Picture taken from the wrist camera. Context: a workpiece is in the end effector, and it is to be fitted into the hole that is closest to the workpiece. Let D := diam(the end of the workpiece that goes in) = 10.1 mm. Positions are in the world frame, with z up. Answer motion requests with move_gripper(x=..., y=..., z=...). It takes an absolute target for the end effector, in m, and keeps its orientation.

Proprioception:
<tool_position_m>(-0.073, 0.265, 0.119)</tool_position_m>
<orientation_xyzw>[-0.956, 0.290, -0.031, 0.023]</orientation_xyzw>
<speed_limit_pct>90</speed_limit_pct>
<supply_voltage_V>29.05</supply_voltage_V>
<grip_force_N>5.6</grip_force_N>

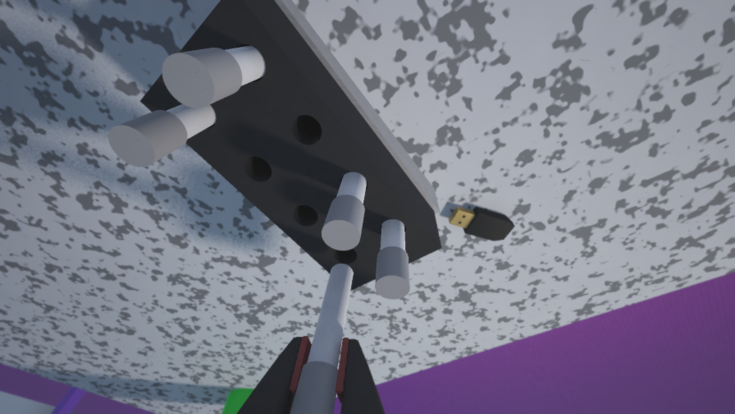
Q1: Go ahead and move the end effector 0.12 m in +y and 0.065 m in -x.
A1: move_gripper(x=-0.138, y=0.385, z=0.119)
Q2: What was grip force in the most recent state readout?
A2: 5.6 N
